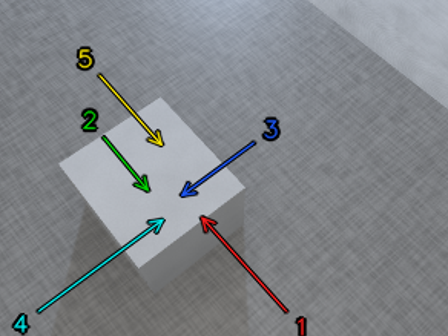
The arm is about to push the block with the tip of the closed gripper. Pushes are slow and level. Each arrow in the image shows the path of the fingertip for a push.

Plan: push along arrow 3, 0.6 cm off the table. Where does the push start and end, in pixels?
From (253, 142) to (182, 195)

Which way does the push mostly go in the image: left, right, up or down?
left

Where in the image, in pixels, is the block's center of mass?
(157, 196)

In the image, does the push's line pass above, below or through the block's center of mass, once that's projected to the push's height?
Through it

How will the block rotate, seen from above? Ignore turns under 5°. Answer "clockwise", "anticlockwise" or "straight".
straight
